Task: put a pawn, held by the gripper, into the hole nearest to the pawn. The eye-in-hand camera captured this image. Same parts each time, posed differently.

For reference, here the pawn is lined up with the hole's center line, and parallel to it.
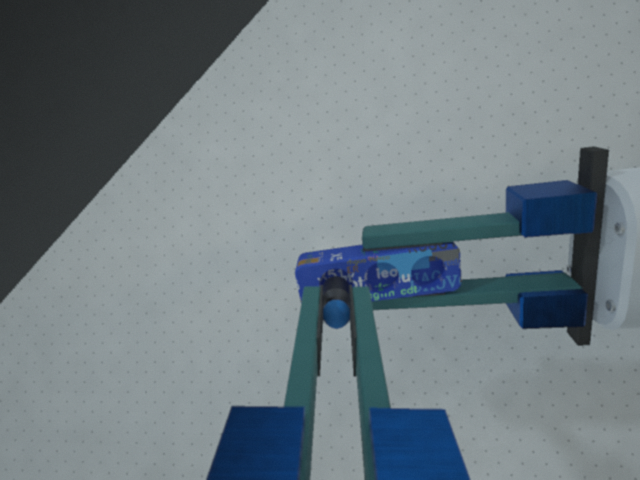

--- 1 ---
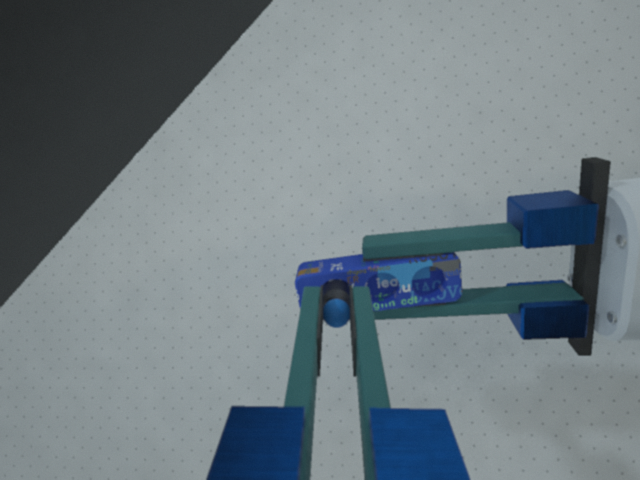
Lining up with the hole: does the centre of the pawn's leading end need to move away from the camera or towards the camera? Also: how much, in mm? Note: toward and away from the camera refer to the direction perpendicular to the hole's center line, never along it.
2.2 mm away
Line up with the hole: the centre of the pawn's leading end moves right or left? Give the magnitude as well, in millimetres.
0.0 mm
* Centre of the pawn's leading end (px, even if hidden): (336, 292)
